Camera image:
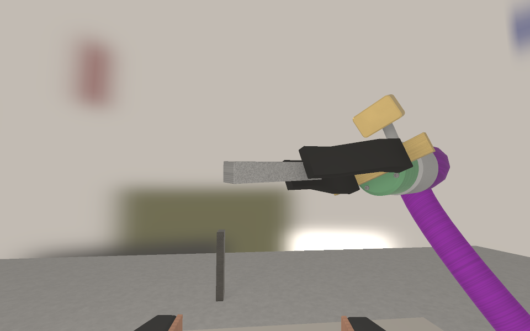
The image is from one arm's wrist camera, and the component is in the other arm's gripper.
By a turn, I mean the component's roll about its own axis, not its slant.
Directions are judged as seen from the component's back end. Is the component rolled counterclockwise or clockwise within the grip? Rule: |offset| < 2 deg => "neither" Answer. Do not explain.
Counterclockwise
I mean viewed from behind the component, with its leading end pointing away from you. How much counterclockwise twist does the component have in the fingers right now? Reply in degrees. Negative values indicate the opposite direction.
+26
